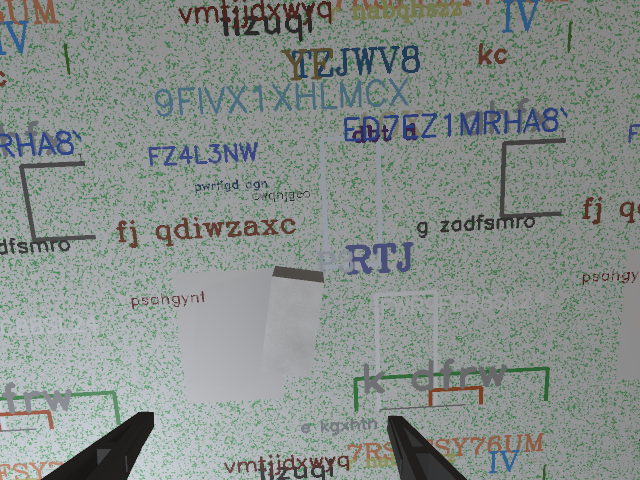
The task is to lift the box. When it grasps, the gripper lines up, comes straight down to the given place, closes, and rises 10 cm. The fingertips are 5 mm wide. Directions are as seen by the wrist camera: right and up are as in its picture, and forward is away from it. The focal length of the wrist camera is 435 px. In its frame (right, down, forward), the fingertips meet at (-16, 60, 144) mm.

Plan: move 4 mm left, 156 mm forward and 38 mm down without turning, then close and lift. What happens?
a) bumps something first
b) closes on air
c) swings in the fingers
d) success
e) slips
b

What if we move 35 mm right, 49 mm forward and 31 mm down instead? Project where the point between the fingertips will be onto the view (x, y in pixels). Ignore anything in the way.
(363, 443)

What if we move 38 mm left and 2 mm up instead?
(156, 415)

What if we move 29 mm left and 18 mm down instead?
(184, 474)

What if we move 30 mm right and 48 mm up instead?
(362, 275)
